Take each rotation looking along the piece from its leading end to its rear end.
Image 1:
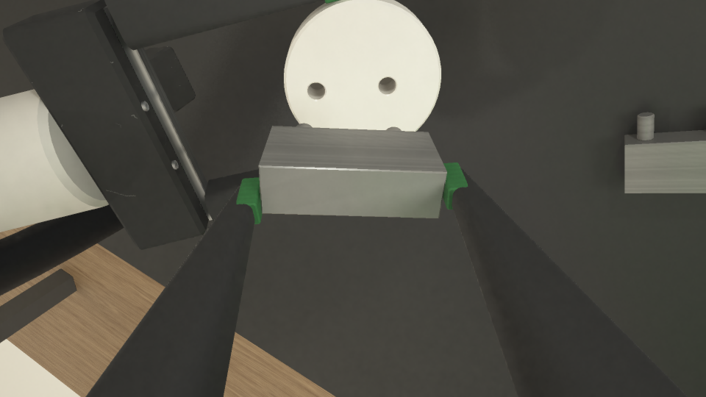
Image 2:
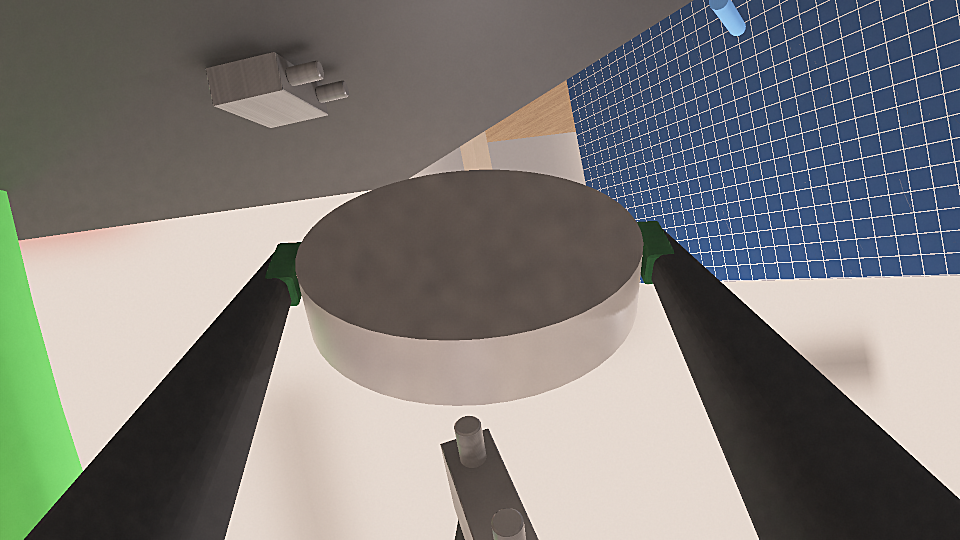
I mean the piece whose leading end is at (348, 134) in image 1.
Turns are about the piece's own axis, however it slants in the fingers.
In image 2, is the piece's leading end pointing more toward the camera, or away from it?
Toward
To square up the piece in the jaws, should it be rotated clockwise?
Yes
